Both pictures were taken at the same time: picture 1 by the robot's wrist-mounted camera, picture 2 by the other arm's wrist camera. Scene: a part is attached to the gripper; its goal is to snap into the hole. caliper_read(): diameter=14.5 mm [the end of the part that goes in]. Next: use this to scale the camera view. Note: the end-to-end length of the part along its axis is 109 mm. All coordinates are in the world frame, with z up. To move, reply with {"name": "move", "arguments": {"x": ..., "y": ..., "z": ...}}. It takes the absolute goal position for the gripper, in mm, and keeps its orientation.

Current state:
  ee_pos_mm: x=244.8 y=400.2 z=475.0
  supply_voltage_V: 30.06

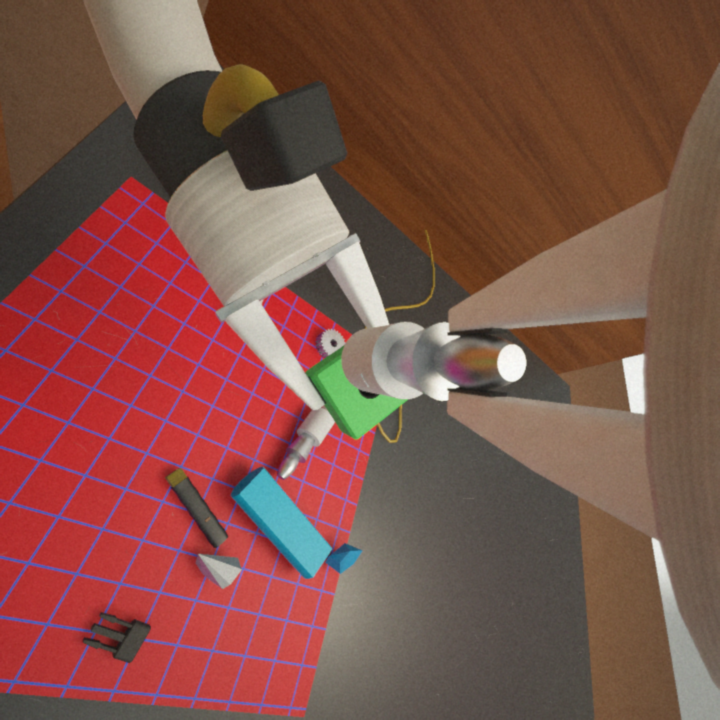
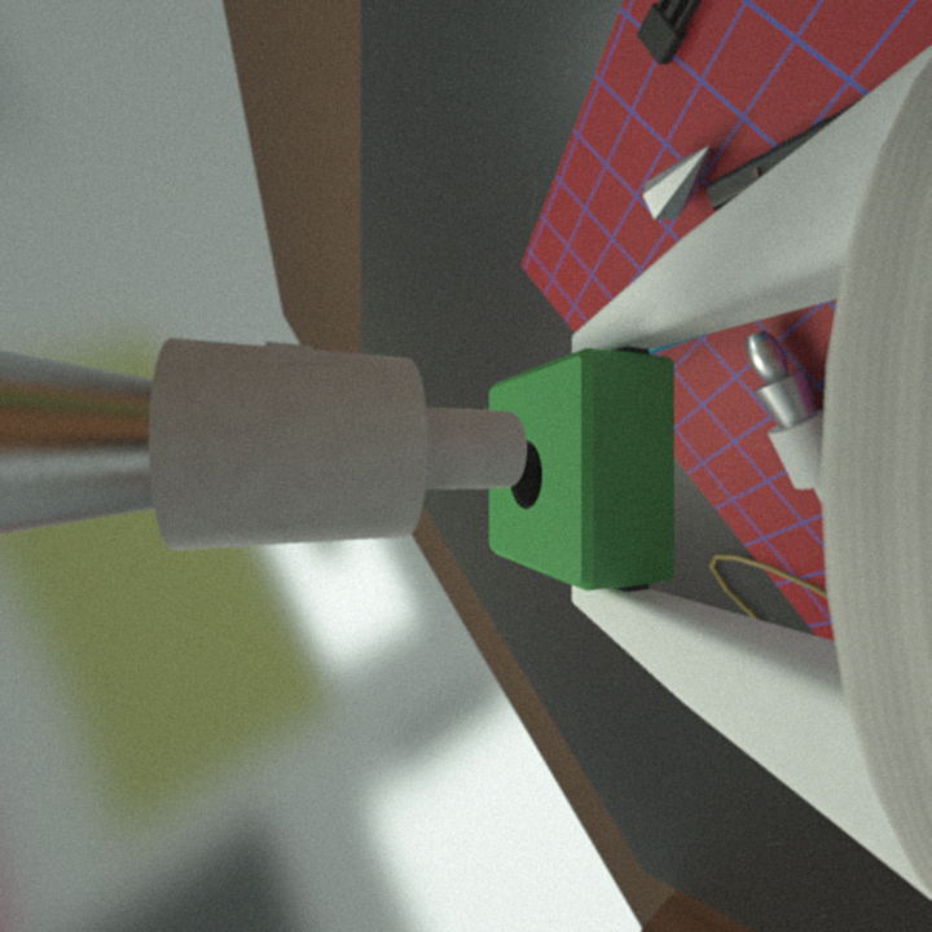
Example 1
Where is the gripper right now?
x=244.8 y=400.2 z=475.0
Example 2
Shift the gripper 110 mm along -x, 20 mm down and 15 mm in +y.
{"name": "move", "arguments": {"x": 134.8, "y": 415.2, "z": 455.0}}
